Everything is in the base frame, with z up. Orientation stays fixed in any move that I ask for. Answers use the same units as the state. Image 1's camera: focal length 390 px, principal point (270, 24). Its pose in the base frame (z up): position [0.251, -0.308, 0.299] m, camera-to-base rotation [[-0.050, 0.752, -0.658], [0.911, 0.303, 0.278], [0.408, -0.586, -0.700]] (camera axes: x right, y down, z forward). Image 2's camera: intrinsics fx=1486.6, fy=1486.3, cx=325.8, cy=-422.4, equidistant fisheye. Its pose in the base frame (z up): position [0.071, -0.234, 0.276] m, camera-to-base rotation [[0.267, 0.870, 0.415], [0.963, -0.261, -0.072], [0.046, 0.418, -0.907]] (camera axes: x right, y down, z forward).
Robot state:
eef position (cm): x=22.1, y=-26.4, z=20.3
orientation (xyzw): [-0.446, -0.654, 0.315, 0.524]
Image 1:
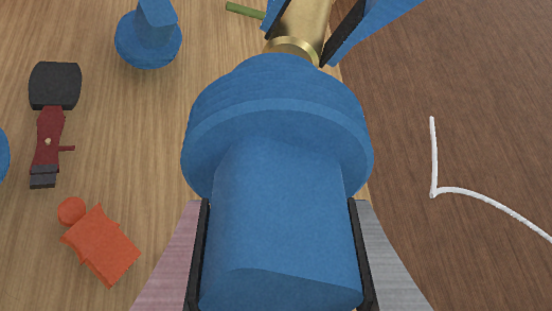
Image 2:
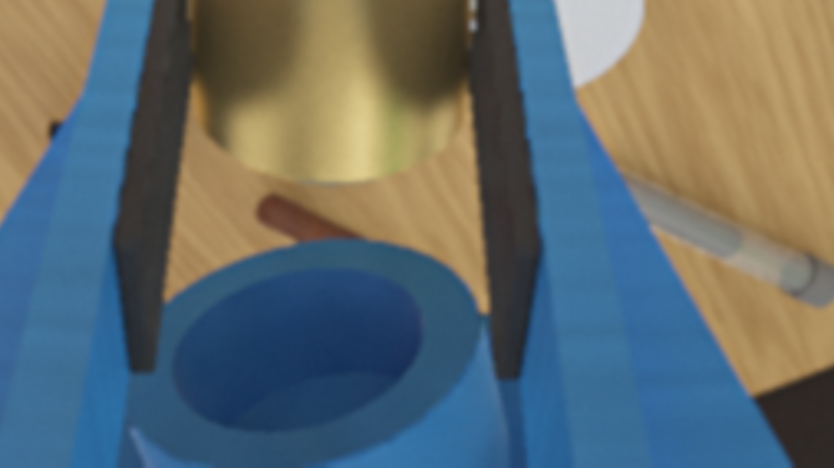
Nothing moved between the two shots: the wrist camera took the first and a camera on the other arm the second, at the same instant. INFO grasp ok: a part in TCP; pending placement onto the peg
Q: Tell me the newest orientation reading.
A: [-0.446, -0.654, 0.315, 0.524]

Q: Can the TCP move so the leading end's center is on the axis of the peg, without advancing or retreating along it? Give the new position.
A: x=22.3, y=-26.1, z=19.8
